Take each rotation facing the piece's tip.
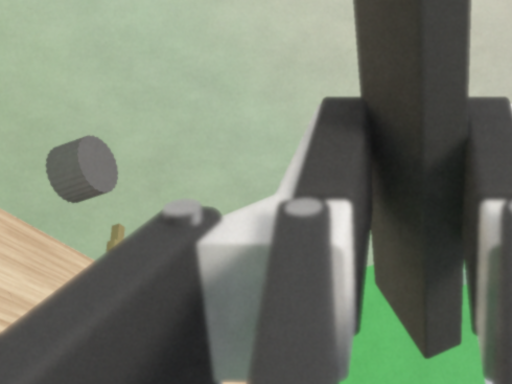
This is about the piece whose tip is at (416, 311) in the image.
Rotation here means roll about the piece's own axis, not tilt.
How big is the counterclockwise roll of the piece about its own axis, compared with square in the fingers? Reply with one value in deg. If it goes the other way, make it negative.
-28
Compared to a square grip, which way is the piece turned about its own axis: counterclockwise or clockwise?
clockwise
